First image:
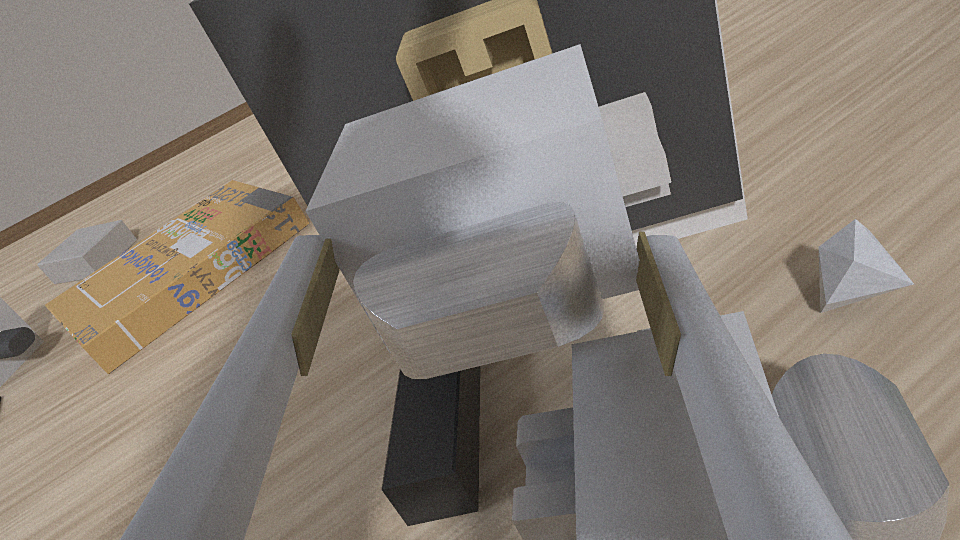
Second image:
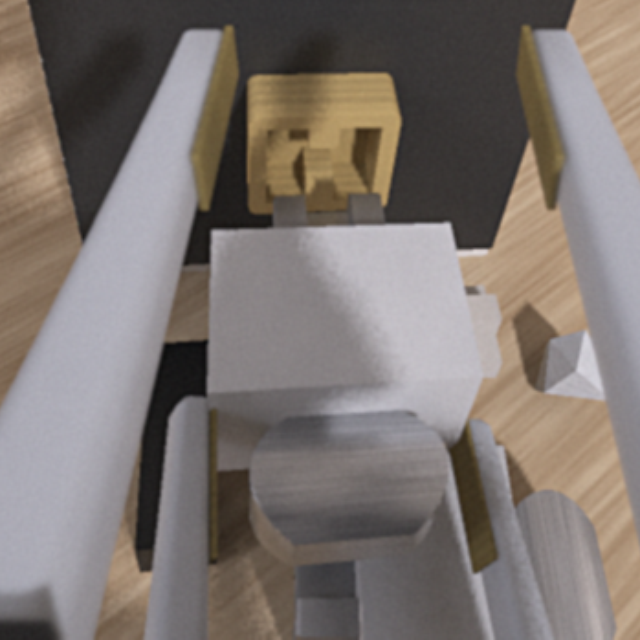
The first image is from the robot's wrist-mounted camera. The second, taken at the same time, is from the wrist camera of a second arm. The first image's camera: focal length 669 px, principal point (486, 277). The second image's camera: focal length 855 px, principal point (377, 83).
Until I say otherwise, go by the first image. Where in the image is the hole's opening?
(488, 96)

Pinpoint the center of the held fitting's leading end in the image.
(487, 132)

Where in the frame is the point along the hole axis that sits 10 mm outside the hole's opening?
(488, 113)

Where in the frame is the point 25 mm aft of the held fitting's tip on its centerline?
(484, 189)

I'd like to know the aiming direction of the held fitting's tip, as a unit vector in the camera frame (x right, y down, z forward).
[0.02, -0.60, 0.80]

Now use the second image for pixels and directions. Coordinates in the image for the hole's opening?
(322, 166)

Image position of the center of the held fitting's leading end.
(324, 224)

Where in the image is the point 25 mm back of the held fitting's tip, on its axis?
(333, 326)

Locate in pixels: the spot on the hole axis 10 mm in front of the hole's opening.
(326, 200)

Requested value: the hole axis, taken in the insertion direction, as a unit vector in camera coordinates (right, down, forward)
[-0.14, -0.69, 0.71]

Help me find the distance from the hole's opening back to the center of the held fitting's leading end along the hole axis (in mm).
15.1

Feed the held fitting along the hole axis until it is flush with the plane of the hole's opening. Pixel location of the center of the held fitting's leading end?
(318, 172)

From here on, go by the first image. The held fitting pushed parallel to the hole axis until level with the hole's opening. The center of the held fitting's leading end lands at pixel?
(487, 105)

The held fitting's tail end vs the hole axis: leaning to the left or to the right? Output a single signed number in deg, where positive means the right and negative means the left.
-1.2

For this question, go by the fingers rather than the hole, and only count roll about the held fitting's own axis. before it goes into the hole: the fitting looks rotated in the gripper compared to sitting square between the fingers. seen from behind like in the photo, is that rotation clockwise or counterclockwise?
counterclockwise

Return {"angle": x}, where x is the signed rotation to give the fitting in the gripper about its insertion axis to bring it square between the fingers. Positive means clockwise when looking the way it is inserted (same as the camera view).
{"angle": 19.5}

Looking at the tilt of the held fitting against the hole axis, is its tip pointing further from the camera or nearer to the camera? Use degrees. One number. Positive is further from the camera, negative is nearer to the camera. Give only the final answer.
-0.4

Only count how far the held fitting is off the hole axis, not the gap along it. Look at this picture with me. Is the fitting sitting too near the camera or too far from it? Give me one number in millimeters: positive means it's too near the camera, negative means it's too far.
-2.1 mm

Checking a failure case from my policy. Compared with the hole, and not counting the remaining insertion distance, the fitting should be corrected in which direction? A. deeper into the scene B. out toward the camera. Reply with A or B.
B

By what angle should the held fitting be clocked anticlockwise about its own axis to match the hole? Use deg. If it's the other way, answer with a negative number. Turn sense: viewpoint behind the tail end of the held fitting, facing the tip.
-0.1

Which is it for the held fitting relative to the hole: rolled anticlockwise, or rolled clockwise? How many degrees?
0.1° anticlockwise

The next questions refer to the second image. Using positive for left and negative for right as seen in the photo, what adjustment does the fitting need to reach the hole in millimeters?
-1.1 mm

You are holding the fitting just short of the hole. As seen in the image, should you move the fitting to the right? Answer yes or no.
Yes

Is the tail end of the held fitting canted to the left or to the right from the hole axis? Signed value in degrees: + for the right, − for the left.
-1.3
